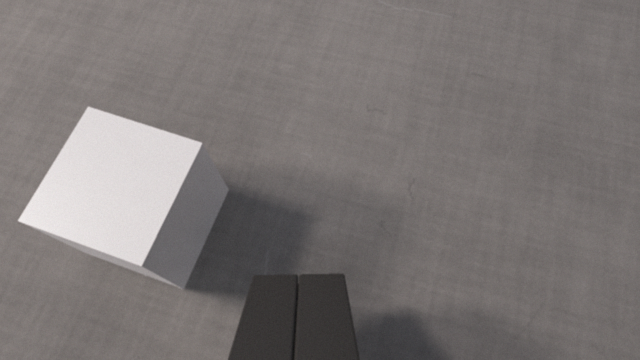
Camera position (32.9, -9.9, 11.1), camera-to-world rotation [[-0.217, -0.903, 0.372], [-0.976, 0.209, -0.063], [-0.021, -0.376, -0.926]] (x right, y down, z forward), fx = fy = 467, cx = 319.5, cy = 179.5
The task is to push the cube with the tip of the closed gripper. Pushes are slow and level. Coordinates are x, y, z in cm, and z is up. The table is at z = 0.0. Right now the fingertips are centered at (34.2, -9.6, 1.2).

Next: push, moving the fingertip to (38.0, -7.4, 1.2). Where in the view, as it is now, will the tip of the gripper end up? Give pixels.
(177, 162)

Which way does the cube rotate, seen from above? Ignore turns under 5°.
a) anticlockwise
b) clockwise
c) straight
a

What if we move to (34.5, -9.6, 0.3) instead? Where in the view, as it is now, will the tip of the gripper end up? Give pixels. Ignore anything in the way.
(299, 295)
